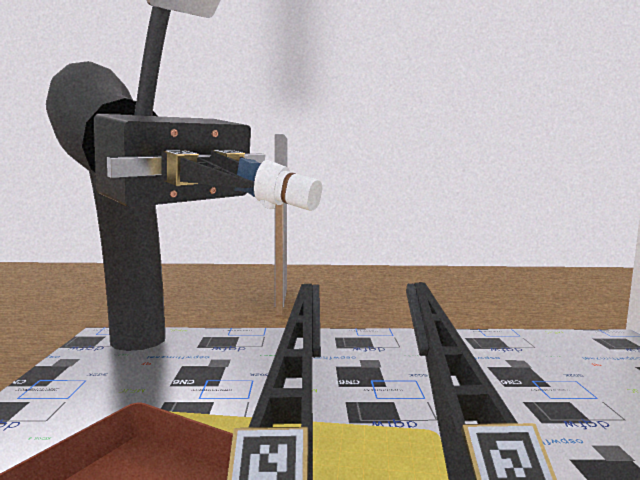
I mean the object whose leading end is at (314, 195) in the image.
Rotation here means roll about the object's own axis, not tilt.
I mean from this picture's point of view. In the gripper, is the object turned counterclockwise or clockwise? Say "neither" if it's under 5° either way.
Clockwise
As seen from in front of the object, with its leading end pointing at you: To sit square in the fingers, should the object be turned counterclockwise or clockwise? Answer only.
Counterclockwise
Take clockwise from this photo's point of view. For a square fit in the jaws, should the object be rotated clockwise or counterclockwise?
Counterclockwise
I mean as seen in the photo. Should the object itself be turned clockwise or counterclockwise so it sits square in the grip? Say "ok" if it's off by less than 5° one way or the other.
Counterclockwise
